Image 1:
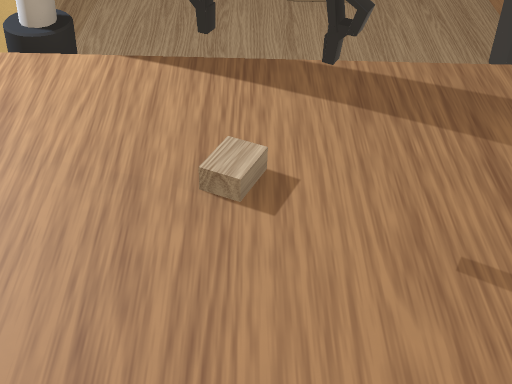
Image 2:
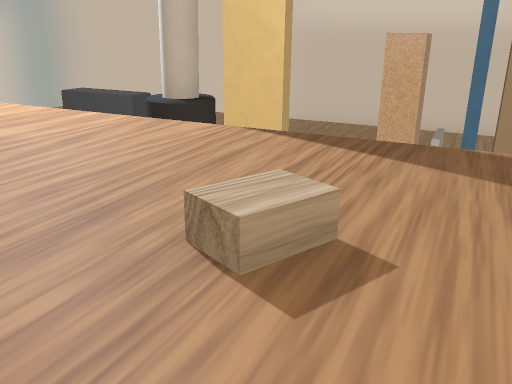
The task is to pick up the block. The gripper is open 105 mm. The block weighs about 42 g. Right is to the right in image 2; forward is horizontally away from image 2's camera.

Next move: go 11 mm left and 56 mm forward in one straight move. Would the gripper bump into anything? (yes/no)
no
